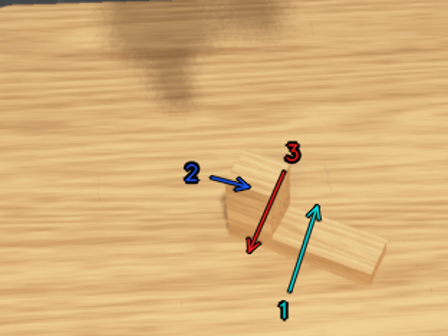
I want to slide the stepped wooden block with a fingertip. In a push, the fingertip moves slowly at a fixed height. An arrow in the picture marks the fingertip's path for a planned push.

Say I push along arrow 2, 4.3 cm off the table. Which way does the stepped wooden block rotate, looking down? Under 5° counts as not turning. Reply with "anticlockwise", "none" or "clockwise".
none
